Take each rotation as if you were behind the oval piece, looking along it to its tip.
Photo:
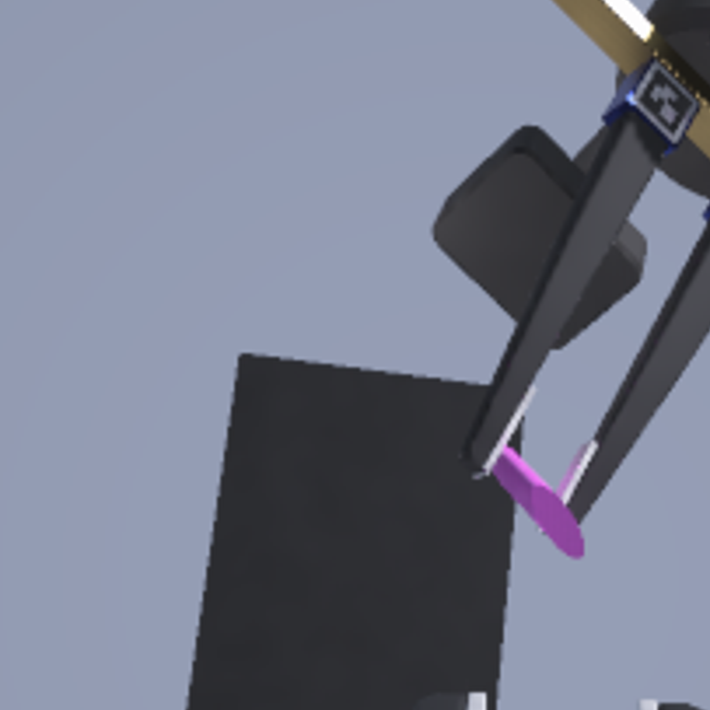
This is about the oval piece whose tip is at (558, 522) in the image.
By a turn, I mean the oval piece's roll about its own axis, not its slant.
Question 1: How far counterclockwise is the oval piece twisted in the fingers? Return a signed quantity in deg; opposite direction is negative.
16.1
